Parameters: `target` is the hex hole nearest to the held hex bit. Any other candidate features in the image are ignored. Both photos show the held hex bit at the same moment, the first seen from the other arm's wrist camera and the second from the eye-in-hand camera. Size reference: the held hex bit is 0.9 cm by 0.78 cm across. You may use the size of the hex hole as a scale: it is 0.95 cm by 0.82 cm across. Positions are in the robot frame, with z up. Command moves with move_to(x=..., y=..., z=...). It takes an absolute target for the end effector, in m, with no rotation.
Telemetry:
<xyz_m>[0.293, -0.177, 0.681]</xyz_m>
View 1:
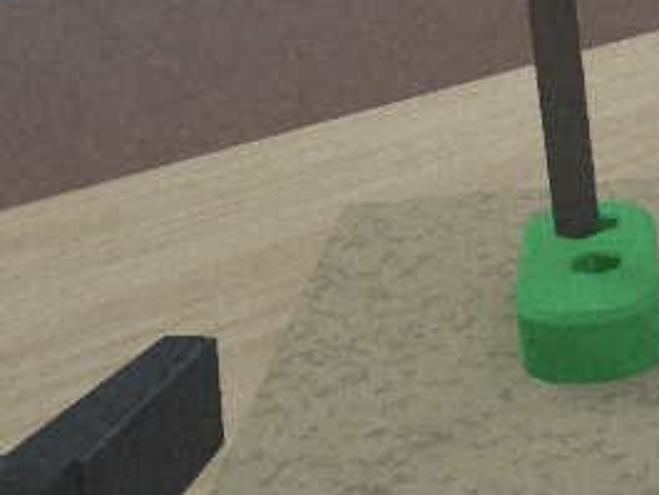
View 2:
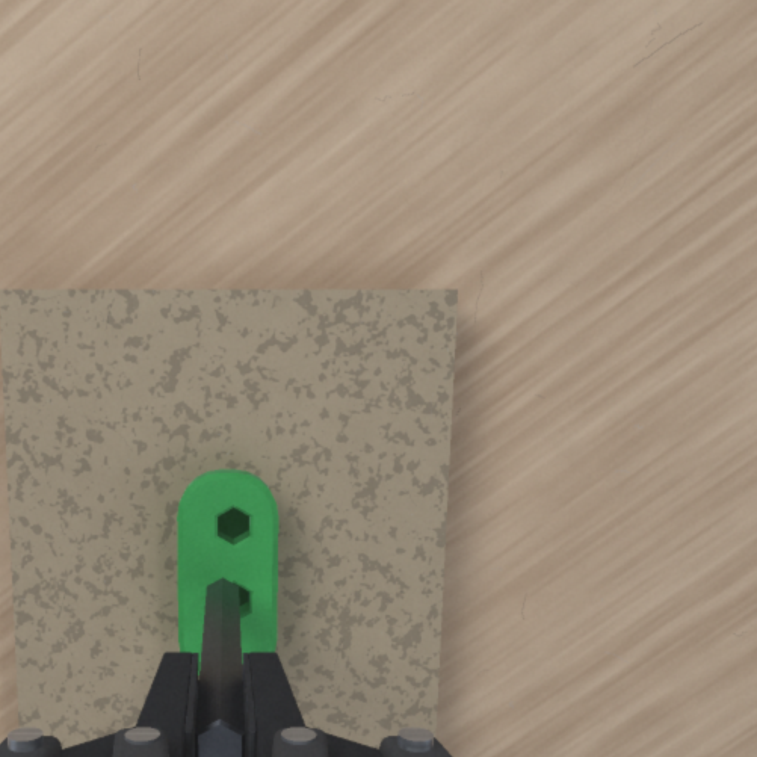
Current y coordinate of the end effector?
-0.177 m
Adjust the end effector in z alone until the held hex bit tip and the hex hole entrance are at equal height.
move_to(x=0.293, y=-0.177, z=0.676)
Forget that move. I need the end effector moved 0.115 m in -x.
move_to(x=0.178, y=-0.177, z=0.681)
